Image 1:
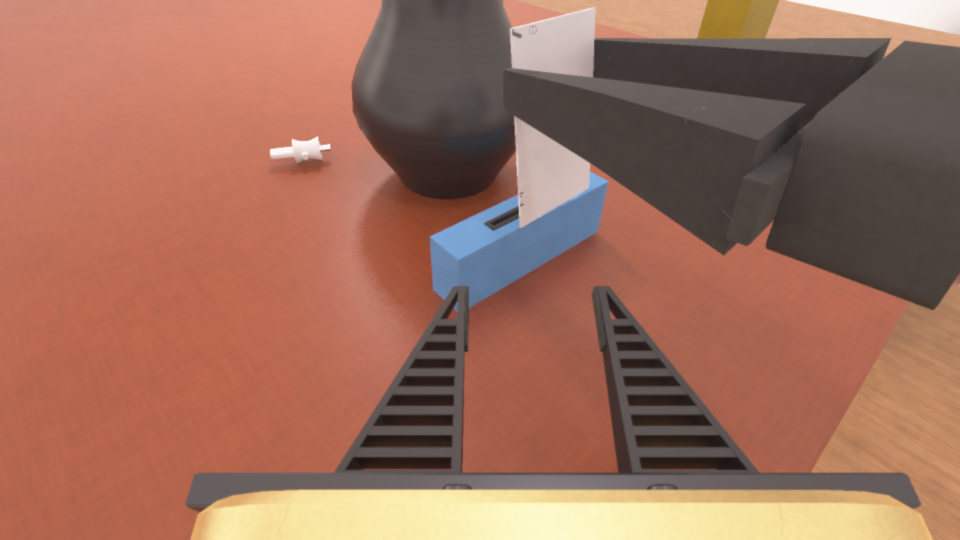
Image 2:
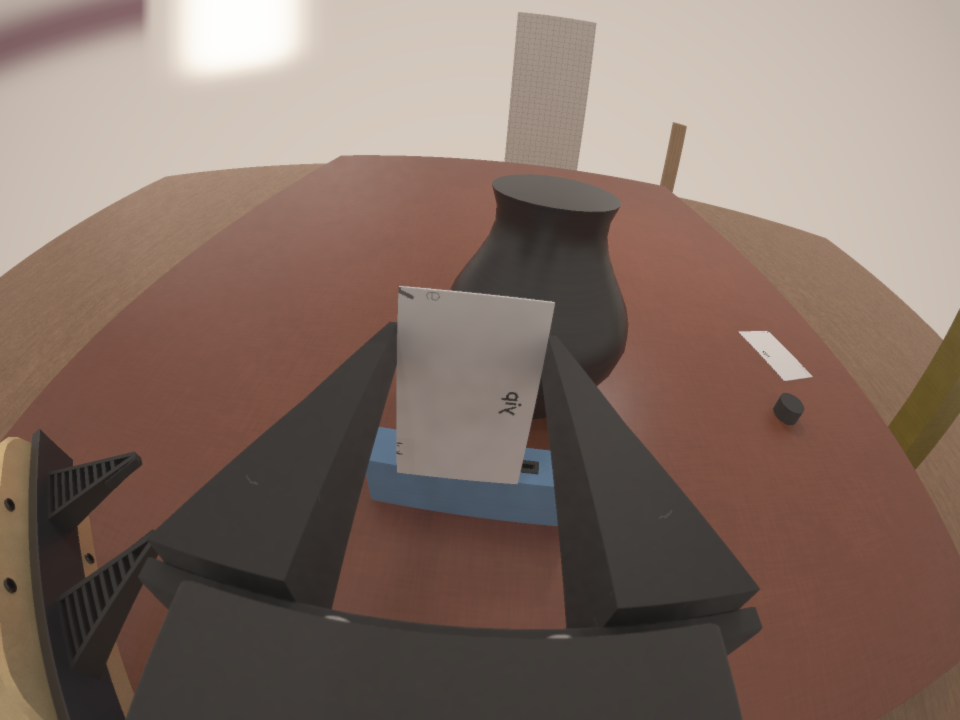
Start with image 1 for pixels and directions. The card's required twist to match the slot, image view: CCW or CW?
CW

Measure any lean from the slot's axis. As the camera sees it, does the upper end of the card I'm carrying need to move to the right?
Yes

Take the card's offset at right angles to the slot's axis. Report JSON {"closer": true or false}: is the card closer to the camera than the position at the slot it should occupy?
{"closer": true}

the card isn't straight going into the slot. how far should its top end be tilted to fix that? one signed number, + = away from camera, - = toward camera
-7.2°

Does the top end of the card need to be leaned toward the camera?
Yes

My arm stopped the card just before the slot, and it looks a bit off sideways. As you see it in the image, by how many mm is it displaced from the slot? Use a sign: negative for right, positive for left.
-14 mm

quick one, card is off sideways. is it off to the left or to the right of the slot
to the right
